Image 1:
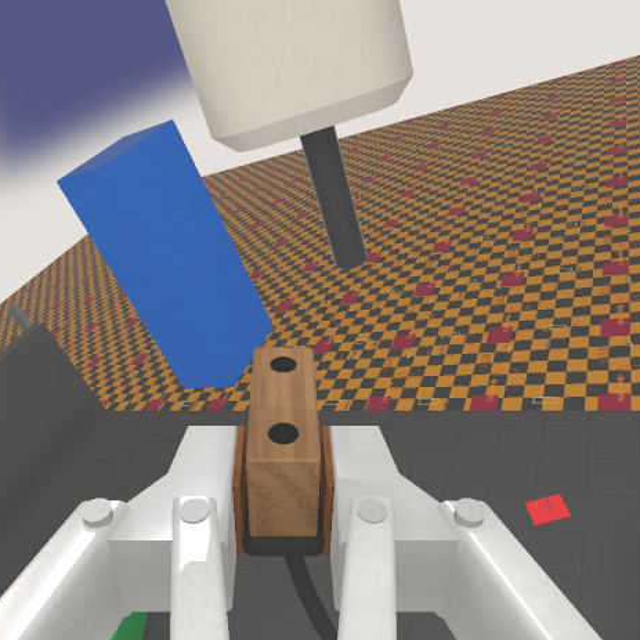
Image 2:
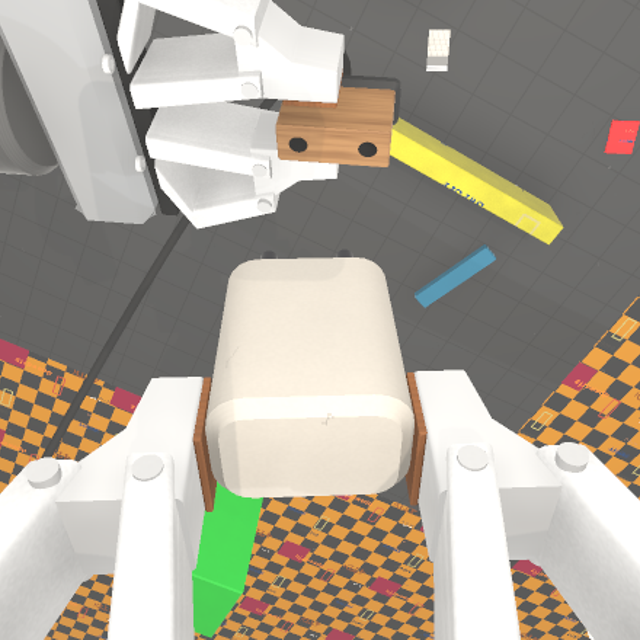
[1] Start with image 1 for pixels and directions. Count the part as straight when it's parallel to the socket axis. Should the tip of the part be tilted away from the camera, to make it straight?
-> Yes
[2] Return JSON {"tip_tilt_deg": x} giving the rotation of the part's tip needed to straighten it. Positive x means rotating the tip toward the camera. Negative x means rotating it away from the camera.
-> {"tip_tilt_deg": -9}
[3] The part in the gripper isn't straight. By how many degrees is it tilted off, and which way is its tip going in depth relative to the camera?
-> 9°, tip toward the camera
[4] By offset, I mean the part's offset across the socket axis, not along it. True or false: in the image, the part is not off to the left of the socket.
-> True
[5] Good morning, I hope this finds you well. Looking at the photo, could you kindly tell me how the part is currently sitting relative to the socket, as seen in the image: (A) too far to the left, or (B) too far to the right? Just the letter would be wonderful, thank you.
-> B
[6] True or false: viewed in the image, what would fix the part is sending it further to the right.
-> False
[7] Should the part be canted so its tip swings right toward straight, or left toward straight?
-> Left
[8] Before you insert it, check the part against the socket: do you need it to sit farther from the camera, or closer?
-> Farther
